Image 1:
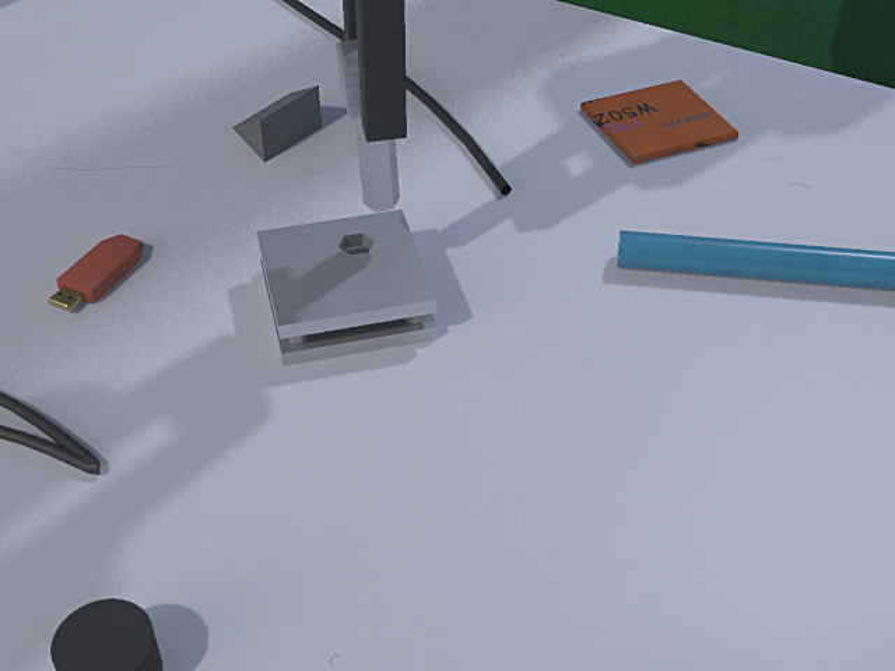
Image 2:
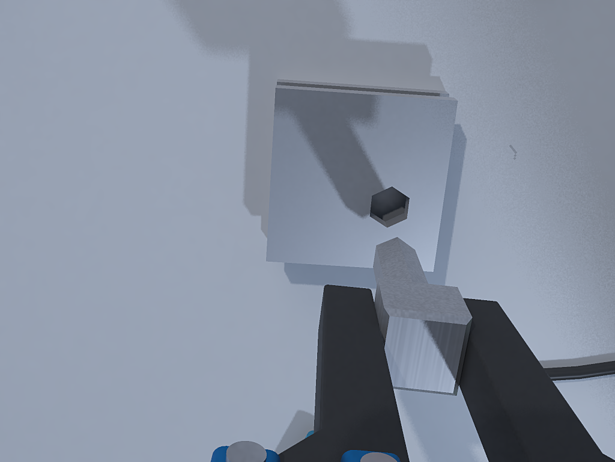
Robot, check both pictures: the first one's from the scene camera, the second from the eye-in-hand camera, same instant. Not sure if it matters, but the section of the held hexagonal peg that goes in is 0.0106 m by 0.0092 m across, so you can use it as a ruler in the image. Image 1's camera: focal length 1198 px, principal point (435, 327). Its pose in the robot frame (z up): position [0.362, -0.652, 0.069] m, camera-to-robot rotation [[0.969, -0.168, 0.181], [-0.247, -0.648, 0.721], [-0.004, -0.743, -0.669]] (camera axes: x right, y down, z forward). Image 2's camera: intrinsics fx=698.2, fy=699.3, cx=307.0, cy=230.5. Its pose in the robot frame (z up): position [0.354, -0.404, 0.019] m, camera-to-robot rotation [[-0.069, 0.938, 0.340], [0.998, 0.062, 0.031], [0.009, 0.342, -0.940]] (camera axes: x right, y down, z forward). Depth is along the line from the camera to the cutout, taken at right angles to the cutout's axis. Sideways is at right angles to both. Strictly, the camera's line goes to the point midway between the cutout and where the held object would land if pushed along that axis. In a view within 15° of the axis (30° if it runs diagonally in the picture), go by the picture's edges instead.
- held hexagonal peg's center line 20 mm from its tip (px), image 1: (376, 145)
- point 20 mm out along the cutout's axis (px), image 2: (400, 235)
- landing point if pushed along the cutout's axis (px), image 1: (383, 239)
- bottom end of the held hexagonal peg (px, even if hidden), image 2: (393, 257)
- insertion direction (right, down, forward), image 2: [-0.01, -0.34, 0.94]
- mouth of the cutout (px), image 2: (389, 207)
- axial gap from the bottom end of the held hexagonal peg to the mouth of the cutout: 13 mm
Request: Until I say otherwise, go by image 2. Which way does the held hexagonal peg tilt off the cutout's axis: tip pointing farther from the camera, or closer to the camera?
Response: farther
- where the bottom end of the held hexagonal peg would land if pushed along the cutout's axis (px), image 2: (387, 237)
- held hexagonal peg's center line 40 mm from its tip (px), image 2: (414, 330)
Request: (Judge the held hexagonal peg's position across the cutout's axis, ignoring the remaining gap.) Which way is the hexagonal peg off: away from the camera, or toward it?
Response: away
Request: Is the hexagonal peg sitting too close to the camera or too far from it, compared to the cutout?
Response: Too far
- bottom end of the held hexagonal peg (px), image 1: (381, 202)
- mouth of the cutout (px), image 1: (356, 243)
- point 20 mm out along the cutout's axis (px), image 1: (353, 187)
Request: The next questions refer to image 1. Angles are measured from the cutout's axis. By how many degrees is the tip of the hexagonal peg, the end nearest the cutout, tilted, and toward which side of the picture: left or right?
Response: 2.2° to the right
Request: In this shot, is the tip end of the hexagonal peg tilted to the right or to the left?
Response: It's tilted to the right.
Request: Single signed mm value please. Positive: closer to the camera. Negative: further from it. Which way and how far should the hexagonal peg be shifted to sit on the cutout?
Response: 2
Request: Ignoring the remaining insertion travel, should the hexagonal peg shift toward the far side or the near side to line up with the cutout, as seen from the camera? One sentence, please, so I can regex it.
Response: It should shift toward the near side.
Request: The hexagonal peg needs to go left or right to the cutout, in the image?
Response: Left
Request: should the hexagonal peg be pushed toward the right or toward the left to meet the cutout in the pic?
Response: toward the left
